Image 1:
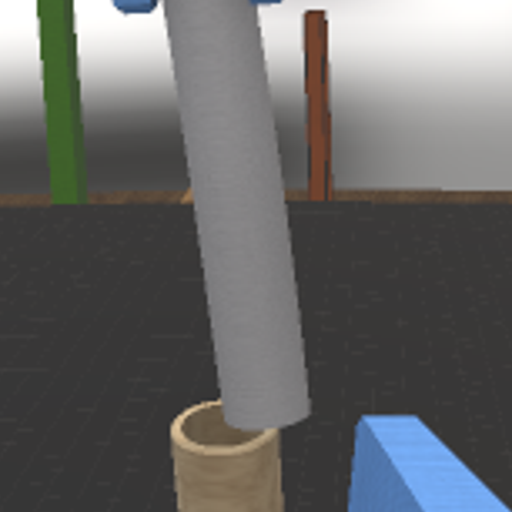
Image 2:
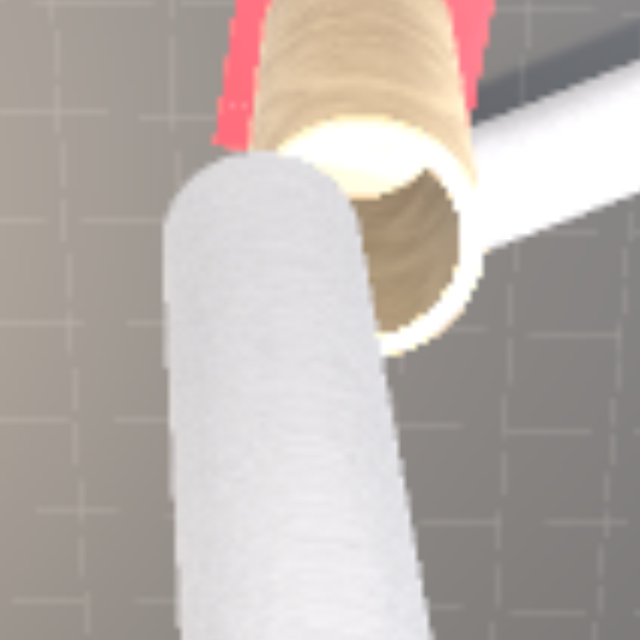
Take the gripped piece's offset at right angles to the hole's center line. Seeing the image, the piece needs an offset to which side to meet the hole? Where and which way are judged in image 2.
The right

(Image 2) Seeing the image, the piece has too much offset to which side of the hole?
The left

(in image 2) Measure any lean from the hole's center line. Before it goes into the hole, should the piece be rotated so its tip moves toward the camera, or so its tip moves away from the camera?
It should be rotated so its tip moves away from the camera.

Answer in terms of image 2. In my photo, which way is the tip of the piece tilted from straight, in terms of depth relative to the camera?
Toward the camera

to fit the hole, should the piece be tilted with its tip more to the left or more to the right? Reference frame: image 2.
right

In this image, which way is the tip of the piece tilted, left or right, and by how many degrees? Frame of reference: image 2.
Left, 5 degrees

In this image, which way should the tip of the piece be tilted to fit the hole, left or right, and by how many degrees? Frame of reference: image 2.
Right, 5 degrees
